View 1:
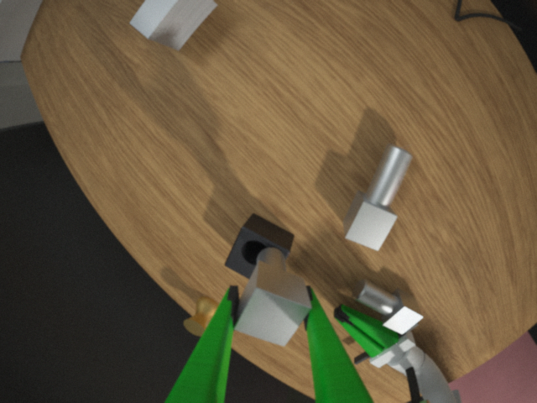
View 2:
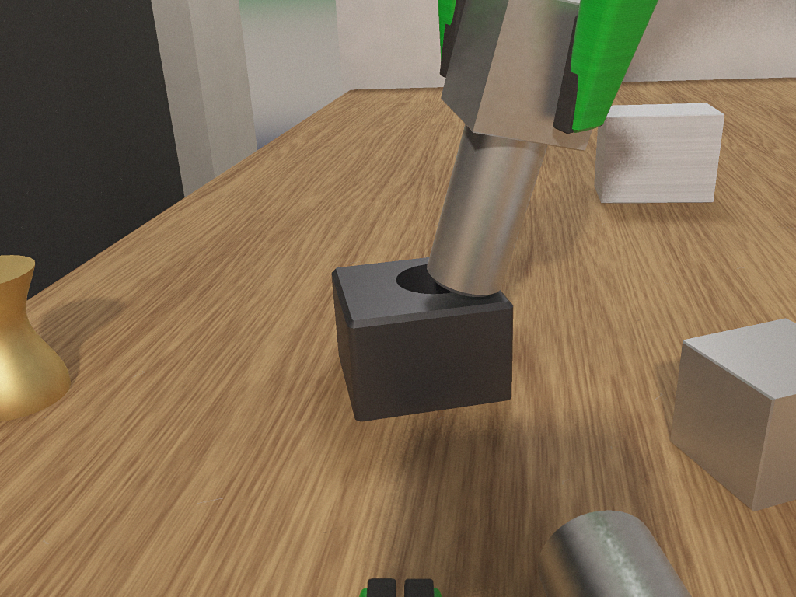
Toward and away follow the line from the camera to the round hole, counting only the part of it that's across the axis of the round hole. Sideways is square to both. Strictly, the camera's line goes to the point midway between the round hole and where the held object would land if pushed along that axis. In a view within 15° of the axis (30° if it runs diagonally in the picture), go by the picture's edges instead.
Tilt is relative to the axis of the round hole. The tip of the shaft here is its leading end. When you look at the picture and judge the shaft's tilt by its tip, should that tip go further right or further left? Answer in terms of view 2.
The tip should go further right.
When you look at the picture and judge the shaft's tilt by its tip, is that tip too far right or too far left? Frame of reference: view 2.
The tip is too far left.
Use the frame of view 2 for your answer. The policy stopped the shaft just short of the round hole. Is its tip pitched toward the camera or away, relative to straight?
Its tip is pitched away from the camera.
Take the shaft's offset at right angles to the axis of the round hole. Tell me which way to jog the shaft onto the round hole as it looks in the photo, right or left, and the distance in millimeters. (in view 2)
Left, 9 millimeters
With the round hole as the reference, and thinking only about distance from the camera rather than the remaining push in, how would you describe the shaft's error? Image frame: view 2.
Closer to the camera than the target
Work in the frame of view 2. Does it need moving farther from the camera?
Yes.
